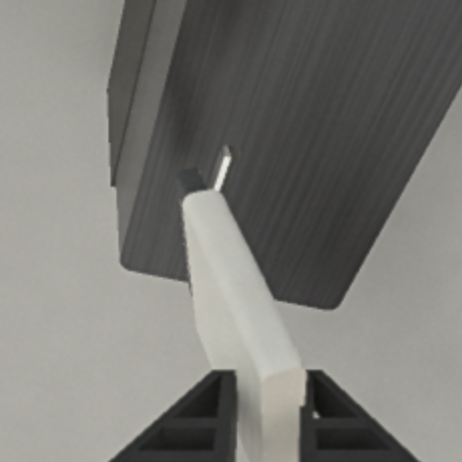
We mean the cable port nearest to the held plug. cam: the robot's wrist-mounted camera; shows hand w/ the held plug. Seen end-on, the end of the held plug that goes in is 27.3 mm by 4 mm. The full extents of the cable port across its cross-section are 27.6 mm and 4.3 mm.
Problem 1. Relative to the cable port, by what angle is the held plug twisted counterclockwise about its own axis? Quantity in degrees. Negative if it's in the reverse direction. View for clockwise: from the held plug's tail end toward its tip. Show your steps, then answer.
Across its tip, its midline runs from x=183, y=236 to x=204, y=232
Matched to the cable port, that would run from x=183, y=233 to x=204, y=236
So it's rolled about 21° counterclockwise
Answer: 21
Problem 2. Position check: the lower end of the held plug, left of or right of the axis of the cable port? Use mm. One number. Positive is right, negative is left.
-4.6
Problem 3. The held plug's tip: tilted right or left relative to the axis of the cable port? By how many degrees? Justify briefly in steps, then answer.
Tip at x=193, y=234
30 mm back along its center line: x=244, y=349
If it were straight, that would be at x=211, y=349
The difference has a component of 32.5 px right
At about 6.29 px/mm, that's 32.5 / 6.29 = 5.2 mm
Its tail end leans asin(5.2 / 30) = 10° that way, so its tip points left
Answer: 10° left
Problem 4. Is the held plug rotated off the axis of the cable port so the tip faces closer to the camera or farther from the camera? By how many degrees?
3° closer
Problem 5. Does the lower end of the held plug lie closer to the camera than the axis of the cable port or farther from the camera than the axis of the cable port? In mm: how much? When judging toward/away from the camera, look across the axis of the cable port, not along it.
10.5 mm closer
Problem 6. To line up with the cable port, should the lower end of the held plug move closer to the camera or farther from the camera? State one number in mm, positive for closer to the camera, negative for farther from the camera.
-10.5
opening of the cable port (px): x=212, y=204
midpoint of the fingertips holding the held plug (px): x=267, y=386
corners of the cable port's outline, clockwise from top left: x=222, y=143, x=242, y=149, x=203, y=258, x=185, y=254
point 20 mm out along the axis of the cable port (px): x=223, y=263
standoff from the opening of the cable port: 24.0 mm
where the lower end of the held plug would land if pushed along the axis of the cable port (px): x=183, y=162
